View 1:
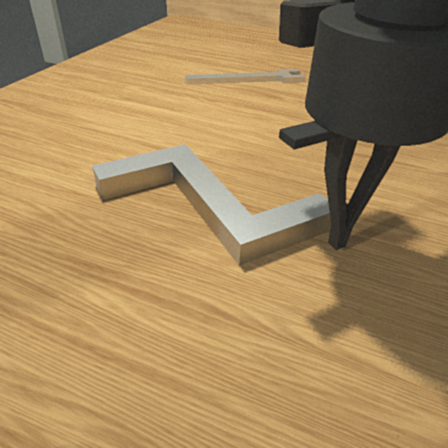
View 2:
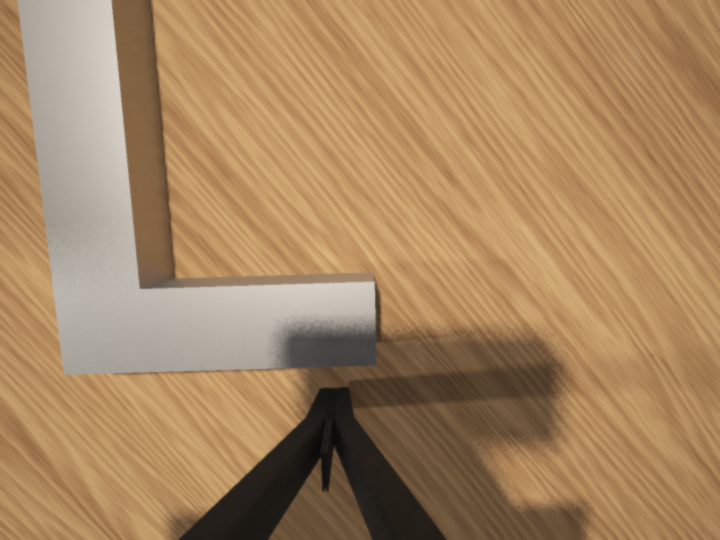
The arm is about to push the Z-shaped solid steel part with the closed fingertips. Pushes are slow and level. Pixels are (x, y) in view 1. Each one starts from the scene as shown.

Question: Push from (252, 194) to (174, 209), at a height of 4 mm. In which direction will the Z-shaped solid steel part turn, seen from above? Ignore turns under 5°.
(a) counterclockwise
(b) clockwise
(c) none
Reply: c

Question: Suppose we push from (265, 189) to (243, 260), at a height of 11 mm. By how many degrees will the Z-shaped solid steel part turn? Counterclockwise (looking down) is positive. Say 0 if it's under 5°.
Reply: -20

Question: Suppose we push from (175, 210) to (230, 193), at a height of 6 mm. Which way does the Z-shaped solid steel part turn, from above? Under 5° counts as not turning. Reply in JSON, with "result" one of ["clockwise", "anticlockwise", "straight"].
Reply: {"result": "straight"}

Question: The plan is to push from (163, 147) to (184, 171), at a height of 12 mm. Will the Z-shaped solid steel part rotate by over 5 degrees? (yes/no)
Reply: no

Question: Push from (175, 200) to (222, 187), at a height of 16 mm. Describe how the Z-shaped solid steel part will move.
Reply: It slides along with almost no turn.

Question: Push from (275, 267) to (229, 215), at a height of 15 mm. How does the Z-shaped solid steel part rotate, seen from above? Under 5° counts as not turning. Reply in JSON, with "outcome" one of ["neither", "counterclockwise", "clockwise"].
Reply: {"outcome": "neither"}
